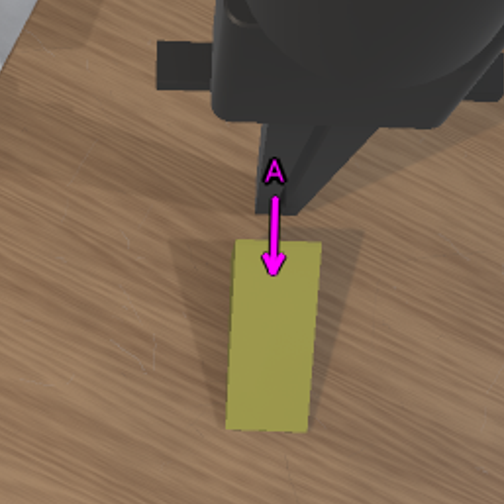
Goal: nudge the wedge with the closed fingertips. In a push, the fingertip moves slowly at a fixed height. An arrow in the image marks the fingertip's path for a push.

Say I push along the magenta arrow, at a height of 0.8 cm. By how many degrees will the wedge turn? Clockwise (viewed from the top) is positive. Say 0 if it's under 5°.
0
